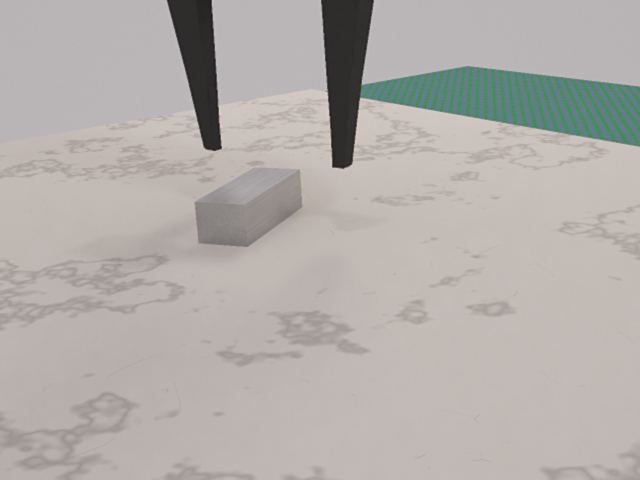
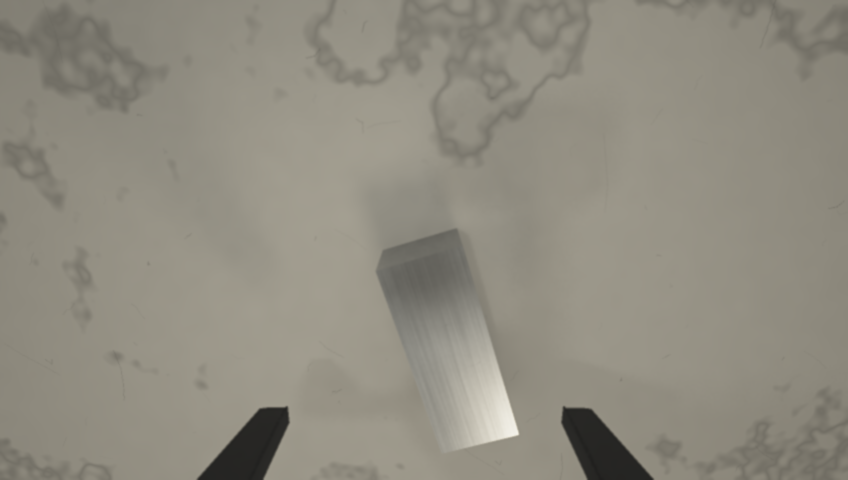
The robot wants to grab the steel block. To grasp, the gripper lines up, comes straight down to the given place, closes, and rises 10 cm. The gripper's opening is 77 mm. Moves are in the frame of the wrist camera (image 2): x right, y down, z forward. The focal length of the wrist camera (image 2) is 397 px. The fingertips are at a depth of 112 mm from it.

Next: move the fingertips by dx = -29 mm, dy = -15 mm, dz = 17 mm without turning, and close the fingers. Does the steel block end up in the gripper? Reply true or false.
false

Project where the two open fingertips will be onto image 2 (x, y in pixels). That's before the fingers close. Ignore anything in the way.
(217, 345) and (454, 345)

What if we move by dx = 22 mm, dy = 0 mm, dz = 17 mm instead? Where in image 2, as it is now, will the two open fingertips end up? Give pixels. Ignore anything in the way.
(375, 390) and (611, 390)
